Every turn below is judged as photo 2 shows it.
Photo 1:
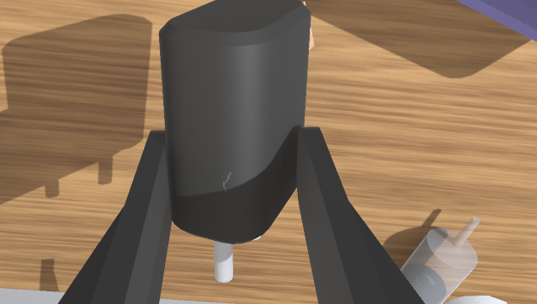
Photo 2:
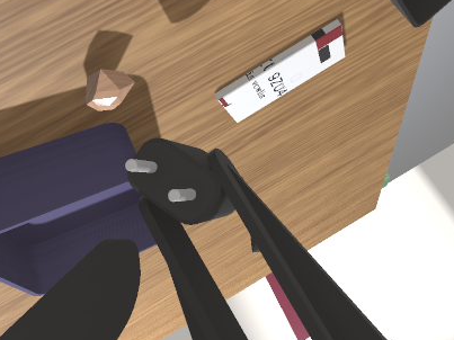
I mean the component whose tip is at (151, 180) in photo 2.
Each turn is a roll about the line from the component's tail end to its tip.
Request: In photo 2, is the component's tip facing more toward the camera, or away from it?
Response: toward
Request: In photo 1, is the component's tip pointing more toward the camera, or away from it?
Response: away
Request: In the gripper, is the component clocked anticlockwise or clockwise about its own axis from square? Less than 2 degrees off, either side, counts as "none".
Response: anticlockwise
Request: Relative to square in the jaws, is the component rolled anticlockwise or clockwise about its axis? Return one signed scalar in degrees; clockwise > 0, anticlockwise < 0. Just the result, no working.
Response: -24.1
